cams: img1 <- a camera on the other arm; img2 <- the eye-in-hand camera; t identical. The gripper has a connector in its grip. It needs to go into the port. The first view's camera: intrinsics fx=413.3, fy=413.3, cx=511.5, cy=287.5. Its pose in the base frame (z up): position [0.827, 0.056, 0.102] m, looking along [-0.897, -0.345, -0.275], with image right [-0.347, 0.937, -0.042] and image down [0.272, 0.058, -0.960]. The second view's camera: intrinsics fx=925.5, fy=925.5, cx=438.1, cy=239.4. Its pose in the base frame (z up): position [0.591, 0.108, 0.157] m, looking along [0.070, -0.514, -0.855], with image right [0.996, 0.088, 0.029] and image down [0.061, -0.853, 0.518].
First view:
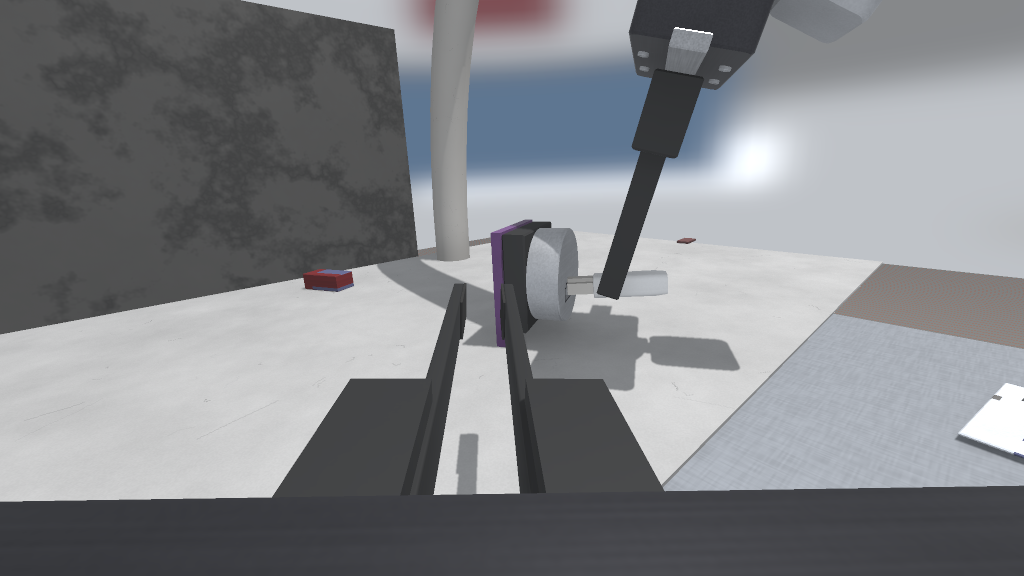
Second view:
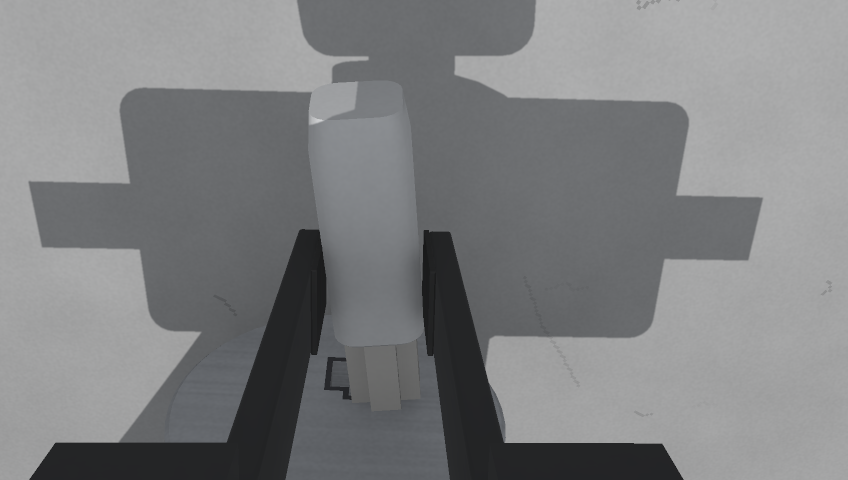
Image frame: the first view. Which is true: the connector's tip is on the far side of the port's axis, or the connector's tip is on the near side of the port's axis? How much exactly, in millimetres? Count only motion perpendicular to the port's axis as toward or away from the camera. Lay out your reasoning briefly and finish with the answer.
The first view: tip at [568, 286], port at [567, 292]
The second view: tip at [386, 388], port at [365, 375]
Let g be the gap along the axis, d the offset away from the first view's camera, and s the offset downward in the first view
s ≈ -3.3 mm
In the first view it looks 0.0 mm out along the axis: 0.98 g + 0.22 d = 0.0
In the second view it looks 3.7 mm across the axis (right is positive): -0.96 d + 0.29 s = 3.7
Solving: g = 1.1 mm, d = -4.9 mm
So: Near side, 4.9 mm

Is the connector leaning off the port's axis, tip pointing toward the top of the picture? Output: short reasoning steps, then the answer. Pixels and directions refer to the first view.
Tip at [568, 286]
50 mm back along its center line: [656, 282]
If it were straight, that would be at [657, 291]
The difference has a component of 9.4 px toward the top of the picture
At about 1.79 px/mm, that's 9.4 / 1.79 = 5.3 mm
Its tail end leans asin(5.3 / 50) = 6° that way, so its tip points toward the bottom of the picture
So: No

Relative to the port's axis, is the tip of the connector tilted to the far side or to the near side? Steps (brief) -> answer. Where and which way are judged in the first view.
If it were straight, the connector would be seen about 78° from end-on
It's seen about 84° from end-on
Its tail end leans 84 - 78 = 6° to the far side, so its tip points to the near side
So: Near side

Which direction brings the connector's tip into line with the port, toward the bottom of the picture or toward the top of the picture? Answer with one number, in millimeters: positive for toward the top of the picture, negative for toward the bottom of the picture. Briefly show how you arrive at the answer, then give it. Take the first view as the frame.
Tip at [568, 286], port at [567, 292]
Gap along the axis ≈ 1.1 mm
Pushed straight in, it lands at [566, 286]
Its miss has a component of 5.5 px toward the top of the picture
Scale that way ≈ 1.67 px/mm
Offset = 5.5 / 1.67 = 3.3 mm
So: -3.3

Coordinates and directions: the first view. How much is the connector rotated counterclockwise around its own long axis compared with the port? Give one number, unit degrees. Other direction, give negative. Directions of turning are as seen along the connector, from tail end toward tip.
+1
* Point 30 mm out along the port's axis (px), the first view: [618, 295]
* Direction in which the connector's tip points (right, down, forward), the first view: [-0.97, 0.05, 0.24]
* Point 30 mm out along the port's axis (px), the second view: [374, 229]
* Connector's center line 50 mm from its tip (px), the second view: [359, 132]
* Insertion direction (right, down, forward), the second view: [-0.09, 0.85, 0.51]
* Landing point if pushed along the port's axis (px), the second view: [386, 393]

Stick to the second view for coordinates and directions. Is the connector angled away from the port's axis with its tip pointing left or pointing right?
Right

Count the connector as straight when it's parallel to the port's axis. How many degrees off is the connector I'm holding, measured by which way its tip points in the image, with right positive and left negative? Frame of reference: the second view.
8°
